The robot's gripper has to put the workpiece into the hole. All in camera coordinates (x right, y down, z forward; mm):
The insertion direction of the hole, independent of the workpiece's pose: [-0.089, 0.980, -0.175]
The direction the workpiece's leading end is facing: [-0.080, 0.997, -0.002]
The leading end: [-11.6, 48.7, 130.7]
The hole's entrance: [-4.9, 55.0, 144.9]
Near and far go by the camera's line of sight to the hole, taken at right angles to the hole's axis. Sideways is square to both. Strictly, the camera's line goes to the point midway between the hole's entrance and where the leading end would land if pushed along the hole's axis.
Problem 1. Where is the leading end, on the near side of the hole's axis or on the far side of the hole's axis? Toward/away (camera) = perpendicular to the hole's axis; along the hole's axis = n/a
Near side

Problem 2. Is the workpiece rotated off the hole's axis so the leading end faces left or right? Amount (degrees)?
0.9° right

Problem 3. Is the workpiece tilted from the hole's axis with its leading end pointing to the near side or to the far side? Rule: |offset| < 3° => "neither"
Far side

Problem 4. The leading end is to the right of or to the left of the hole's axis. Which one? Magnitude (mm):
7.6 mm left
